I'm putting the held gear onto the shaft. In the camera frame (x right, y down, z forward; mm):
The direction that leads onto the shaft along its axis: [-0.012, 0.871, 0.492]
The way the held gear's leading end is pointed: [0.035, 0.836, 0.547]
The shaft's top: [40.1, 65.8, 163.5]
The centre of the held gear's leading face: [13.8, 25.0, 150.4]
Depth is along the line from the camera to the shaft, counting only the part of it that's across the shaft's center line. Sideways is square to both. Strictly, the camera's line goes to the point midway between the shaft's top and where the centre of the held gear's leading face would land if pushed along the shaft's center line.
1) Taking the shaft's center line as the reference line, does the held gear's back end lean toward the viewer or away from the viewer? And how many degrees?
Toward, 4°
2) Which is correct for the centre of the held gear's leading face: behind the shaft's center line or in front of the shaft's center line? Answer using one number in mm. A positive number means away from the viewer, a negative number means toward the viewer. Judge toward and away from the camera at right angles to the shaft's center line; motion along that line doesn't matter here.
1.9
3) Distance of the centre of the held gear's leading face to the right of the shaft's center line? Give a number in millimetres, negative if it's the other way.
-28.1
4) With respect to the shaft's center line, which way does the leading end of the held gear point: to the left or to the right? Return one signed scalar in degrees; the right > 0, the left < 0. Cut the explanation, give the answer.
2
